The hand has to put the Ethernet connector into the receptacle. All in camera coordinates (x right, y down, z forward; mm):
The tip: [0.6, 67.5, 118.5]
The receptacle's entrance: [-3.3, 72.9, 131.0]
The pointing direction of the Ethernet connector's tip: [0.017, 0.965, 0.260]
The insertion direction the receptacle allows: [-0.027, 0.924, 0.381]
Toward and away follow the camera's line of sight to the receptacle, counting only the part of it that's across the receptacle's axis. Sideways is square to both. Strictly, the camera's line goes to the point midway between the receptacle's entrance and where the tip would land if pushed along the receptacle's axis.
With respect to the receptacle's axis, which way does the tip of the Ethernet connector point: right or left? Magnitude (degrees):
Right, 2.6°

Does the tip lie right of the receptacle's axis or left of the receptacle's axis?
Right

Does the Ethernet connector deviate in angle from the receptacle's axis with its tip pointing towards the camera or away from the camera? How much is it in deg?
Towards, 7.3°

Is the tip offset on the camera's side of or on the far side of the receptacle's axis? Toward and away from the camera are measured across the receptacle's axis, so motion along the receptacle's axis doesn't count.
Camera's side
